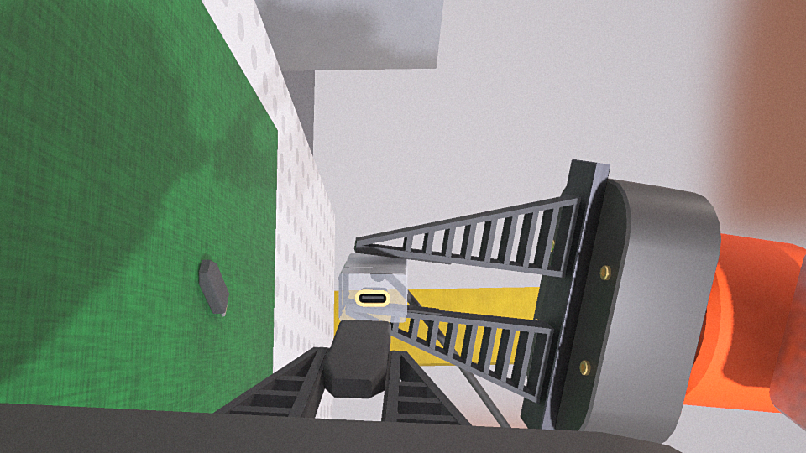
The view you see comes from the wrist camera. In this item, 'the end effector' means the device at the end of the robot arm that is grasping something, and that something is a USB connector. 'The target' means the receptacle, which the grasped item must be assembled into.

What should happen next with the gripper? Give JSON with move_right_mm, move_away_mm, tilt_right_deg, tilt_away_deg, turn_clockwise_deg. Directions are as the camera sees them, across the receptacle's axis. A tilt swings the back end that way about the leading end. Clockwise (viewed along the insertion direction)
{"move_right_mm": -0.2, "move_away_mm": 0.4, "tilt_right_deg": 0, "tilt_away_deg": 0, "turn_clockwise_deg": -1}
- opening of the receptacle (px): (372, 298)
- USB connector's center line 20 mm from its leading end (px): (360, 351)
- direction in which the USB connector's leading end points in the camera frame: [0.02, -0.17, 0.98]
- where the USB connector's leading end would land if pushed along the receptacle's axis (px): (373, 297)
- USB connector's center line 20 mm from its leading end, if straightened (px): (360, 351)
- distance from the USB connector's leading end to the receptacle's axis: 0.4 mm
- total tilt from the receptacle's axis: 0 deg
